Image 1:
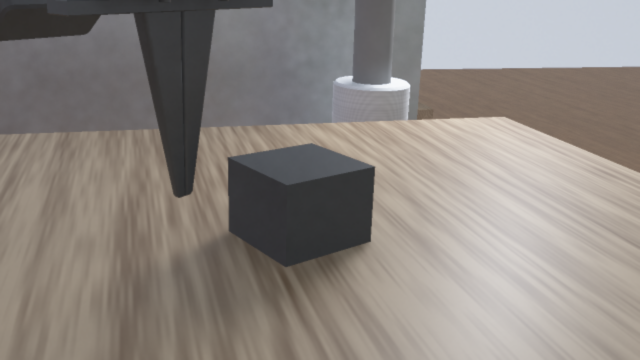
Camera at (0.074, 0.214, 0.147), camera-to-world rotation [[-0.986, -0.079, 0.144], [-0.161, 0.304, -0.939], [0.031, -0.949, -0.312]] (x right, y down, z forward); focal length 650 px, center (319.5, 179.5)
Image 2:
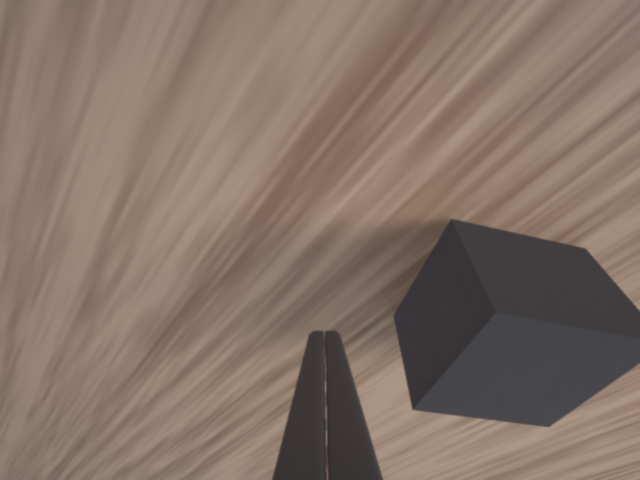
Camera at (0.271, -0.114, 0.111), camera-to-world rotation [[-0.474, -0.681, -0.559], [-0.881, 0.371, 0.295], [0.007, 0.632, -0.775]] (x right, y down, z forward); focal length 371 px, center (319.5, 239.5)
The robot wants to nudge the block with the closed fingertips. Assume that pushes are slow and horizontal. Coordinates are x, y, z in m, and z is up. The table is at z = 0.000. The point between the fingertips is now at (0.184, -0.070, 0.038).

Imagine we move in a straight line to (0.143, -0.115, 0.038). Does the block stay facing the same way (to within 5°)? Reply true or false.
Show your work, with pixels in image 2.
The push goes from (324, 333) to (495, 359).
In image 2, it goes mostly right.
The center of mass is at (501, 326). Projected to the push's height, it's at (519, 364).
The push's line passes through the center of mass.
Pushing right, through the center of mass, slides it with almost no turn.
Answer: true

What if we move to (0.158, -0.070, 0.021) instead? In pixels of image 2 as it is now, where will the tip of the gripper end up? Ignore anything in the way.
(354, 331)

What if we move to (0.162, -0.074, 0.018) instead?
(358, 318)

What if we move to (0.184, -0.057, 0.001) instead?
(294, 267)

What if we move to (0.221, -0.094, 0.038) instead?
(342, 221)
